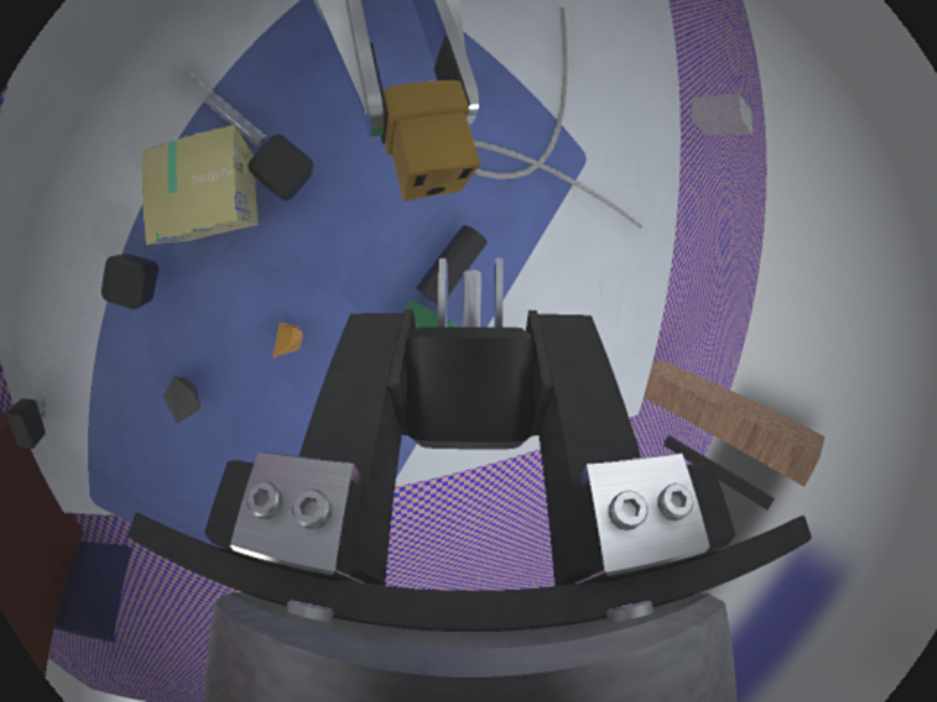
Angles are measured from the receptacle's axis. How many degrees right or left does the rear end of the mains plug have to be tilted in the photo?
15° right.
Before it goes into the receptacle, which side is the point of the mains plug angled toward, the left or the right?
It's angled toward the right.
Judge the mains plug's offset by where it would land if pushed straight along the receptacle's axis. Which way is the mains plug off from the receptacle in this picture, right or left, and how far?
Right, 2.6 mm
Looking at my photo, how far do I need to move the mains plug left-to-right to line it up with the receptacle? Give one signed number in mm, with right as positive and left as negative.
-2.6 mm
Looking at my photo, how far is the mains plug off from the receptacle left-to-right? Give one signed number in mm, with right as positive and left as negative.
+2.6 mm
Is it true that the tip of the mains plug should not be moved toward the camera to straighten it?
No
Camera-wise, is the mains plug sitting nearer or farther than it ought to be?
nearer
